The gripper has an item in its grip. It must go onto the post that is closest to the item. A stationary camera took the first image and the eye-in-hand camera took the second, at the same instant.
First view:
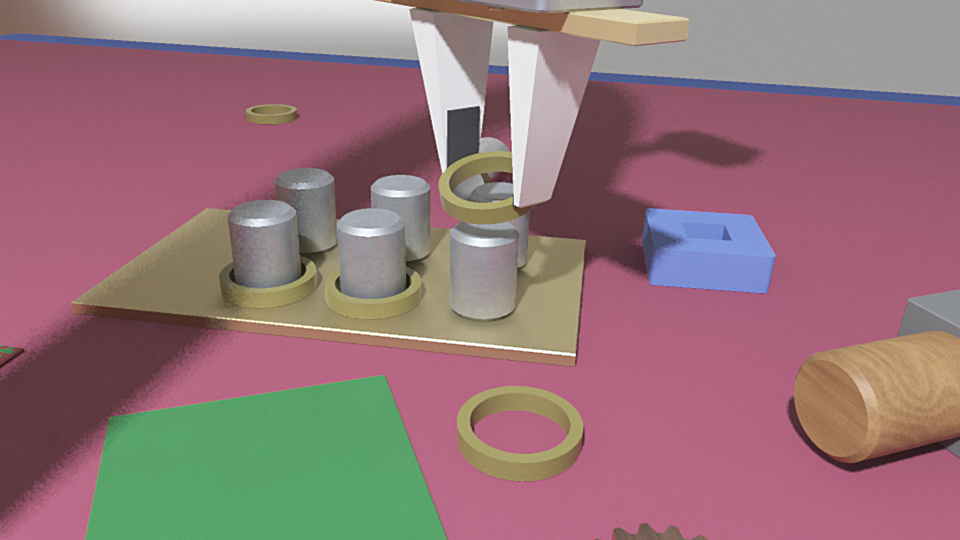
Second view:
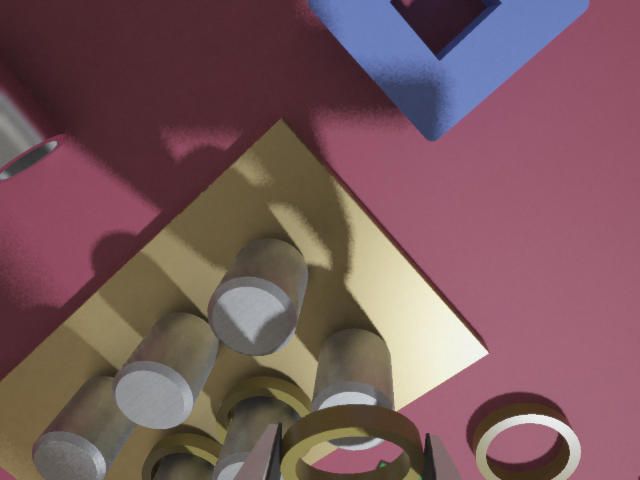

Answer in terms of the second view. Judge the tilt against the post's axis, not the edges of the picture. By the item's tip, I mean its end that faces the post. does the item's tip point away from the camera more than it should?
no
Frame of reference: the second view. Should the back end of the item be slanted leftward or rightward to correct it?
It should be slanted leftward.
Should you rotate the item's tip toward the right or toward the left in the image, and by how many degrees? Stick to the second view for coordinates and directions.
Toward the right, 7°
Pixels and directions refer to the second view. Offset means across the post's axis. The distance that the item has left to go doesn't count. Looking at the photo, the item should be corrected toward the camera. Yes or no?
No
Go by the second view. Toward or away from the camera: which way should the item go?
Away from the camera
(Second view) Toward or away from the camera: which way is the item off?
Toward the camera
